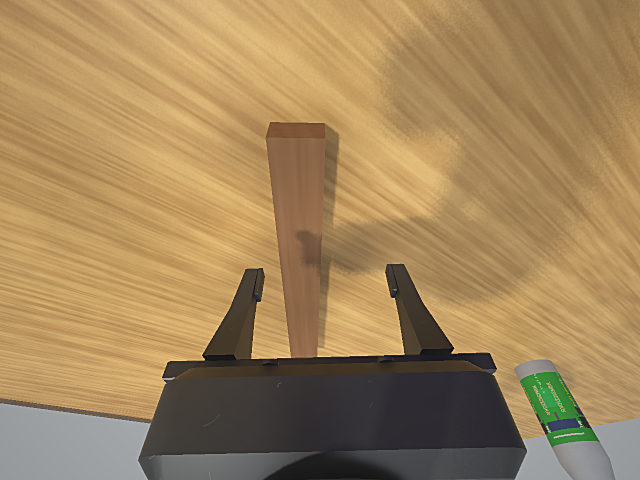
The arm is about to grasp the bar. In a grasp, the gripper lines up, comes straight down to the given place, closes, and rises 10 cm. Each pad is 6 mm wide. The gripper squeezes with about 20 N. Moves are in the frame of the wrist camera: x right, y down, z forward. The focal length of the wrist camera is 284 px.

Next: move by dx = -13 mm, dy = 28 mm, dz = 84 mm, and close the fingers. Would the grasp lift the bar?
No.

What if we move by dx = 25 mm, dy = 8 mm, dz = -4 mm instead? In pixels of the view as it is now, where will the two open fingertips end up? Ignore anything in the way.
(318, 290) and (444, 286)

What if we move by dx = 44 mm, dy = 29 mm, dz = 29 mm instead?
(351, 317) and (451, 314)

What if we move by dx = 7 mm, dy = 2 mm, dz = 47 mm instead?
(289, 266) and (379, 263)
